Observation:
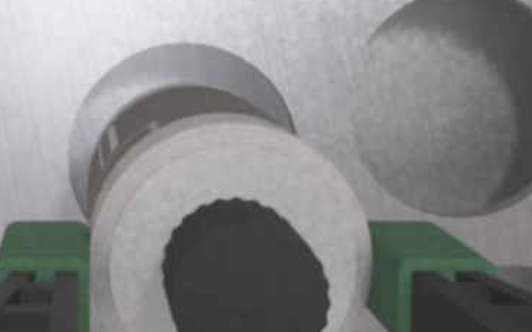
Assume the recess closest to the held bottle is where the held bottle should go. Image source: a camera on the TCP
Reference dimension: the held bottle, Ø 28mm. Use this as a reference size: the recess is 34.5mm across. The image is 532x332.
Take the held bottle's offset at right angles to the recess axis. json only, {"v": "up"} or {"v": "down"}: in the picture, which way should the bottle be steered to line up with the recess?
{"v": "up"}

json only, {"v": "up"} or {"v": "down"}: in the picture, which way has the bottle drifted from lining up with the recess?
{"v": "down"}

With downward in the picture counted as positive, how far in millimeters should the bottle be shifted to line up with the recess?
-1.6 mm
